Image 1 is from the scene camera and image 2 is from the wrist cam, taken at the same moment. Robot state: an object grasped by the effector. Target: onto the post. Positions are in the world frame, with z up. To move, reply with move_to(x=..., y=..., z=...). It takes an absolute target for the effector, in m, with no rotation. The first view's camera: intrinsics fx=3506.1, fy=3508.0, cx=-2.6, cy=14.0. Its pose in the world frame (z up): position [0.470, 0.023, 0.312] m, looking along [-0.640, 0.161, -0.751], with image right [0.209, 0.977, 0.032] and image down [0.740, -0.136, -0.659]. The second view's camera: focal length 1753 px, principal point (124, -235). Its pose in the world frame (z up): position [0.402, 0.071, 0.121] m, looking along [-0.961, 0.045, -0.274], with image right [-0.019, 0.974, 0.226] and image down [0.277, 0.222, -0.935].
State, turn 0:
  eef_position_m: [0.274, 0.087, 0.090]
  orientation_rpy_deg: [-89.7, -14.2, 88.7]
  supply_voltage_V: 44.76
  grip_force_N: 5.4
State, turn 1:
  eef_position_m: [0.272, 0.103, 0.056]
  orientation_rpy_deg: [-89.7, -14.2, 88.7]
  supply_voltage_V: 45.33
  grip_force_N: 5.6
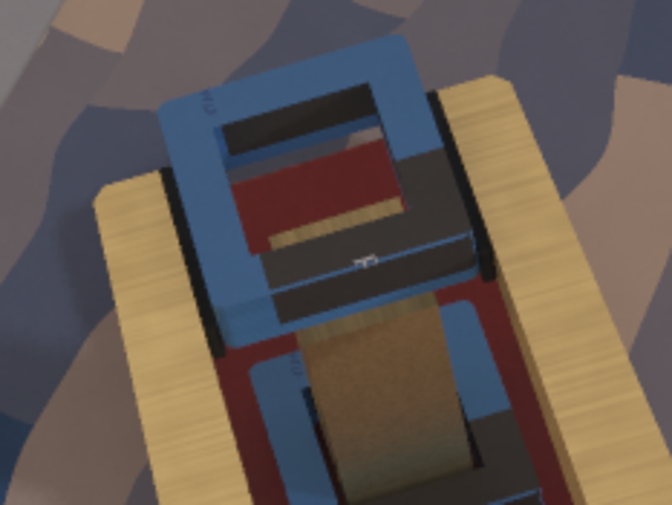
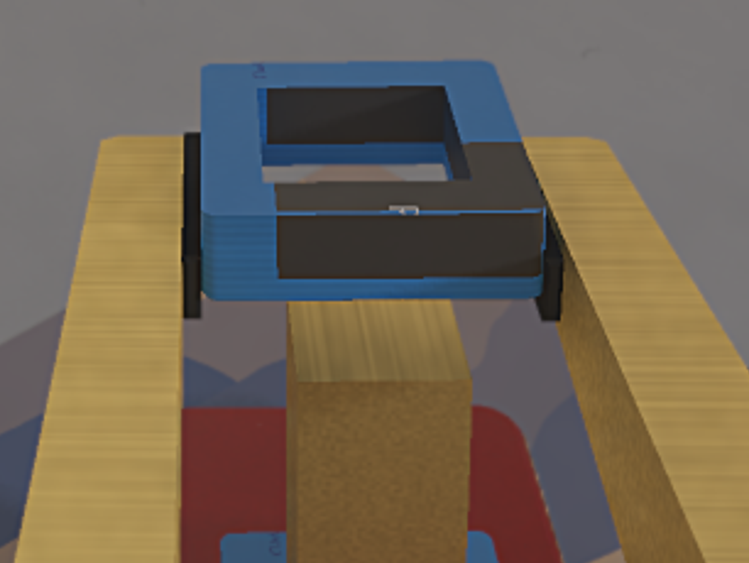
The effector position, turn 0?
[0.274, 0.087, 0.090]
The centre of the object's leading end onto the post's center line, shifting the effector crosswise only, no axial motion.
move_to(x=0.273, y=0.104, z=0.056)
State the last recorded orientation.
[-89.7, -14.2, 88.7]
